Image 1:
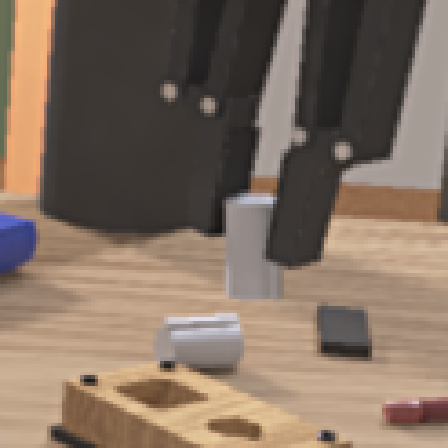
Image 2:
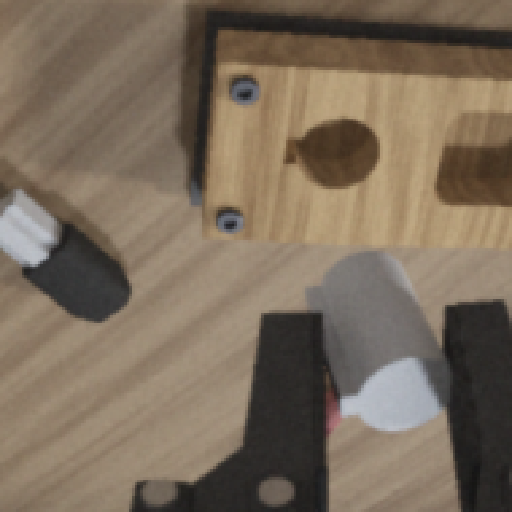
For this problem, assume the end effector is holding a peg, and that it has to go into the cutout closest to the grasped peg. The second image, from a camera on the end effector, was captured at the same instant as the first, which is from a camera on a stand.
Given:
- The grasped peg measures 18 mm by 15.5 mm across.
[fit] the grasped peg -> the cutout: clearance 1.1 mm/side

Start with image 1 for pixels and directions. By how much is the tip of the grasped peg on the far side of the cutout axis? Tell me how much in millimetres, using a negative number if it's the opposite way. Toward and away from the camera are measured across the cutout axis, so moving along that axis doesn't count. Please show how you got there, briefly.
Image 1: tip at (252, 294), cutout at (234, 427)
Image 2: tip at (362, 286), cutout at (338, 154)
Let g be the gap along the axis, d the offset away from image 1's camera, and s the offset to the right in image 1
s ≈ 1.5 mm
In image 1 it looks 39.2 mm out along the axis: 0.94 g + 0.34 d = 39.2
In image 2 it looks 23.7 mm out along the axis: 0.55 g + 0.75 d + 0.37 s = 23.7
Solving: g = 41.6 mm, d = 0.4 mm
Final answer: 0.4
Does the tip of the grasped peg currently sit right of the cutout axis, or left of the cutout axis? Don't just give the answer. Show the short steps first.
Tip at (252, 294), cutout at (234, 427)
Gap along the axis ≈ 41.4 mm
Pushed straight in, it lands at (239, 427)
Its miss has a component of 5.0 px right
Scale that way ≈ 3.35 px/mm
Offset = 5.0 / 3.35 = 1.5 mm
Final answer: Right
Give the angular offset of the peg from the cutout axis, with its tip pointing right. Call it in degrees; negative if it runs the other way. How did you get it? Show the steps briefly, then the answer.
Tip at (252, 294)
20 mm back along its center line: (251, 227)
If it were straight, that would be at (258, 228)
The difference has a component of 7.2 px left
At about 3.44 px/mm, that's 7.2 / 3.44 = 2.1 mm
Its rear end leans asin(2.1 / 20) = 6° that way, so its tip points right
Final answer: 6
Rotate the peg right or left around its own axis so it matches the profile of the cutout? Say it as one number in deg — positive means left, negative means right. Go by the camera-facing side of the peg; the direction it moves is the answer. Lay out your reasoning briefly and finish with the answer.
Across its tip, its midline runs from (228, 289) to (277, 298)
Matched to the cutout, that would run from (231, 289) to (273, 299)
So it's rolled about 10° right
Final answer: 10
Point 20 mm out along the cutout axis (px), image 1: (240, 363)
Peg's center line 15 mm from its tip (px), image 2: (384, 341)
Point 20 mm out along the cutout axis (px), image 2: (351, 209)
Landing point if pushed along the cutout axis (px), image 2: (334, 160)
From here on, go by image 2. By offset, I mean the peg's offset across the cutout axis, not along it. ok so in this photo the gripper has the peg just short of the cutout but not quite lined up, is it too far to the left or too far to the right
too far to the left
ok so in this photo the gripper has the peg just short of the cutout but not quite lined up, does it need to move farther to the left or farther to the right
farther to the right
